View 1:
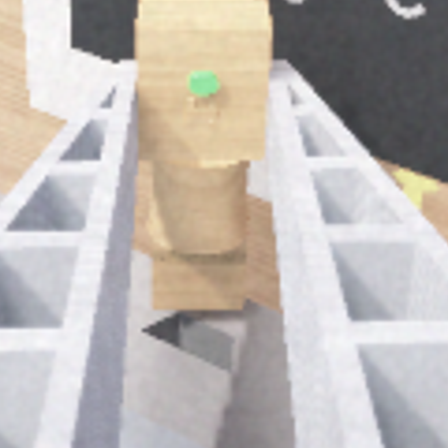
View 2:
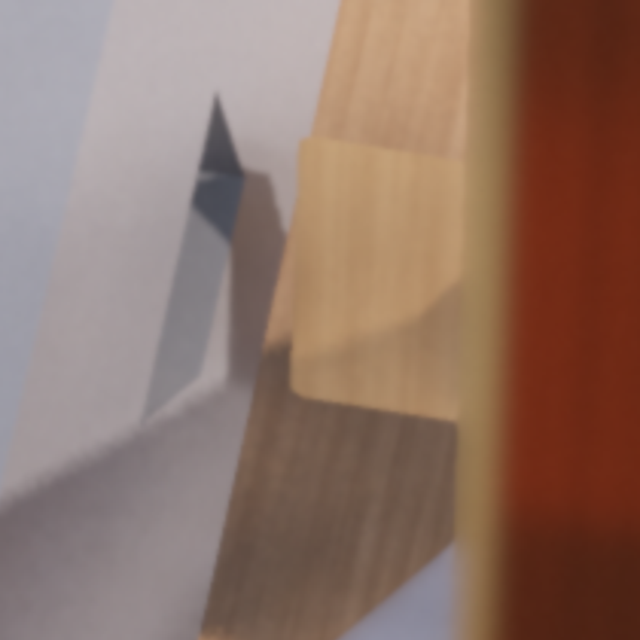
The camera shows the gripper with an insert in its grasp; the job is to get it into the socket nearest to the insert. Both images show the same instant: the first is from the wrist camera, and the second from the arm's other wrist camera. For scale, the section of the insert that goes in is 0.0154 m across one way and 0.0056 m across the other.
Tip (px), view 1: (197, 298)
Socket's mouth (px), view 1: (195, 337)
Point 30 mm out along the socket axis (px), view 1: (200, 197)
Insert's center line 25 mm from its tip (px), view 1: (200, 178)
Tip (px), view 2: (309, 249)
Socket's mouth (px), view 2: (201, 266)
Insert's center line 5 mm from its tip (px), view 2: (400, 263)
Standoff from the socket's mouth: 4.0 mm
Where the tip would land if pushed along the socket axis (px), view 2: (238, 235)
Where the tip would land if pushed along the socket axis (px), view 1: (196, 315)
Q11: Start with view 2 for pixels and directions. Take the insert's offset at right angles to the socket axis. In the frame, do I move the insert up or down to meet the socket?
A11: down
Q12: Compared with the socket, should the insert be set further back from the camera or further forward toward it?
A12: Further forward
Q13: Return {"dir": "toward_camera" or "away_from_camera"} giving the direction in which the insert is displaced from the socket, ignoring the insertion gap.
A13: {"dir": "away_from_camera"}
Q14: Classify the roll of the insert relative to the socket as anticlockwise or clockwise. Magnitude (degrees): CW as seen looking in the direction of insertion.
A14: Anticlockwise, 31°
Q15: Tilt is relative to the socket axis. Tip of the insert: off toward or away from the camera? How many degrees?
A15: Toward, 2°
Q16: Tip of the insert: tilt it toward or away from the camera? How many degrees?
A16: Away, 2°
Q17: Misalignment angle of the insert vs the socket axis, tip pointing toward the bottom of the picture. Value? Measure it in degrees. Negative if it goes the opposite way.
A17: 1
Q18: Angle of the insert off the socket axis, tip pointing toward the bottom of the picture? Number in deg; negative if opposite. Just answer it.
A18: 1
